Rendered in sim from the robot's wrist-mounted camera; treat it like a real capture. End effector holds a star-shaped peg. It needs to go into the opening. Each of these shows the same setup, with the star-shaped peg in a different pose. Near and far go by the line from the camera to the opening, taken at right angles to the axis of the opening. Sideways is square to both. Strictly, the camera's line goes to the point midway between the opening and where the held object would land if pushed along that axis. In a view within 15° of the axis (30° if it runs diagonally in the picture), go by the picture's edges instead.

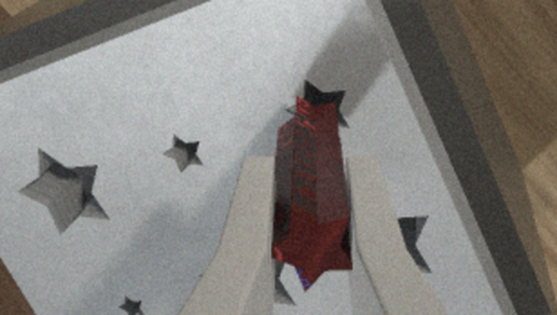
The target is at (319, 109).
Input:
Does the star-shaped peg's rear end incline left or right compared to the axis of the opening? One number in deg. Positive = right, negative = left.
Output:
+7

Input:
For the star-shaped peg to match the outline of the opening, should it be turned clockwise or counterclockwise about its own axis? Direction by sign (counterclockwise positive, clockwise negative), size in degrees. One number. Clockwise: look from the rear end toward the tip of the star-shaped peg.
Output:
-3

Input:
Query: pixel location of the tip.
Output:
(311, 123)

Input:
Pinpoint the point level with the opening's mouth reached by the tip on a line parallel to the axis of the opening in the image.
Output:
(314, 113)

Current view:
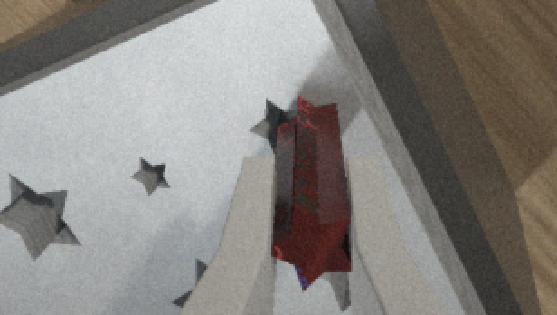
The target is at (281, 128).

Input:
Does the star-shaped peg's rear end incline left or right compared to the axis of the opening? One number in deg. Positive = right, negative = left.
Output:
+8

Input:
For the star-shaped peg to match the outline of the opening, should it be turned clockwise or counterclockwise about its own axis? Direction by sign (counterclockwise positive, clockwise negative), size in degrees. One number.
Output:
+2

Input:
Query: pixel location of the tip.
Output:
(311, 123)

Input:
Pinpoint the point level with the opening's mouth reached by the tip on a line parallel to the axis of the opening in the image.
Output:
(312, 120)

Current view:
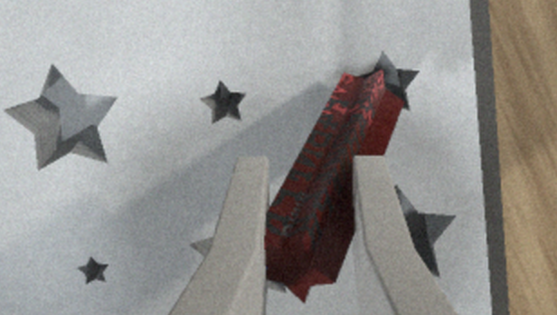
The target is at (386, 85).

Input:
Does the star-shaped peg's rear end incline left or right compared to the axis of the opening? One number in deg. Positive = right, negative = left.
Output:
-24

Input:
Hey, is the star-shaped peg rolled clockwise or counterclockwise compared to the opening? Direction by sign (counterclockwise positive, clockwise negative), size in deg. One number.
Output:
-27

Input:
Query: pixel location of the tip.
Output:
(370, 94)

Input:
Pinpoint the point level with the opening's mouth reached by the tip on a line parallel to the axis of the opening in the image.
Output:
(367, 85)

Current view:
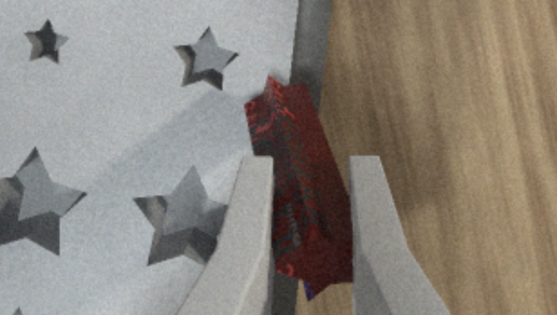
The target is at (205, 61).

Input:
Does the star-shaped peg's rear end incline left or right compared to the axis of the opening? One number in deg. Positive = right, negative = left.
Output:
+10

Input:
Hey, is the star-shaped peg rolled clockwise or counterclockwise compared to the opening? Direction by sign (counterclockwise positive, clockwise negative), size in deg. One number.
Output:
+24

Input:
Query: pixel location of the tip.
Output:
(277, 101)

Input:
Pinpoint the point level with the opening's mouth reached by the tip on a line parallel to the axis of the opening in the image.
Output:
(278, 93)

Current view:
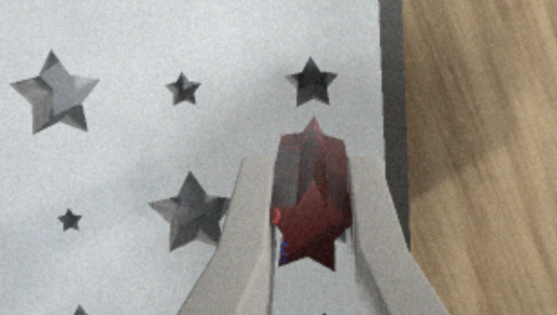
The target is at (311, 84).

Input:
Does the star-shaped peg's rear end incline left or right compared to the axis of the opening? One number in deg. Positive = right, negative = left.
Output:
0

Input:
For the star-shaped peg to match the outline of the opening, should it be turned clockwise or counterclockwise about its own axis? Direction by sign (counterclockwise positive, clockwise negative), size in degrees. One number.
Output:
+8

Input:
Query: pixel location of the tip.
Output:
(311, 148)

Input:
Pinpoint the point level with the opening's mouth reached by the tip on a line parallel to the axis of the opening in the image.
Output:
(312, 91)

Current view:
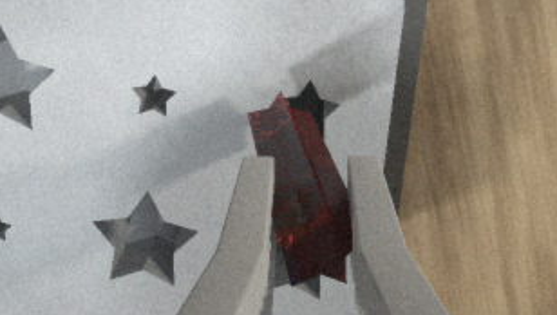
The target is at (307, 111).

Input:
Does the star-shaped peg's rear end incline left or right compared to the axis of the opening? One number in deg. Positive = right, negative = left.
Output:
+11

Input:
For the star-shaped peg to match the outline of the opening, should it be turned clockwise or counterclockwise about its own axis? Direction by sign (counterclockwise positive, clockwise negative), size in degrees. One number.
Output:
-2

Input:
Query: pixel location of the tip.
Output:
(278, 122)

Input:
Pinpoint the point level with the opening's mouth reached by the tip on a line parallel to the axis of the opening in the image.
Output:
(280, 104)

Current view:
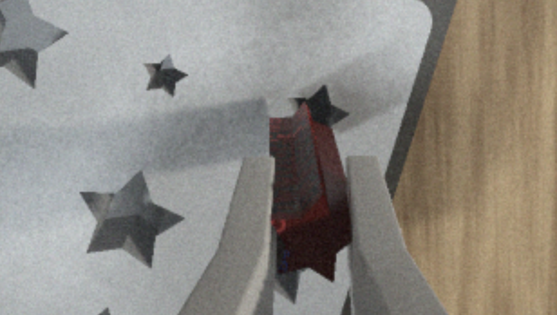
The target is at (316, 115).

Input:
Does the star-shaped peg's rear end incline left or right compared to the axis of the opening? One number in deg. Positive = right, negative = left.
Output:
+3

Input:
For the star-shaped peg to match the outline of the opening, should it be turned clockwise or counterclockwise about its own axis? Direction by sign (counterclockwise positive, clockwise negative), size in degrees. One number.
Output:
-4

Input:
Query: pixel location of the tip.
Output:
(299, 132)

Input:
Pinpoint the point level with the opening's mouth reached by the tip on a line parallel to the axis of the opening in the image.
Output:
(299, 119)

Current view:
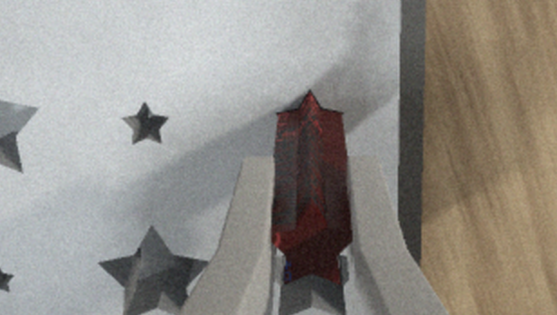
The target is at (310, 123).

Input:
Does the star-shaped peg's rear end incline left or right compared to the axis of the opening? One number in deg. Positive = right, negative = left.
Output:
0

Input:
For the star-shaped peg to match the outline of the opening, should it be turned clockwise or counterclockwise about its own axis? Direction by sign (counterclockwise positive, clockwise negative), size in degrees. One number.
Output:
0

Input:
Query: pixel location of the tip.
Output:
(310, 123)

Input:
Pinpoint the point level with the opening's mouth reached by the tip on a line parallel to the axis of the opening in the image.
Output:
(310, 123)
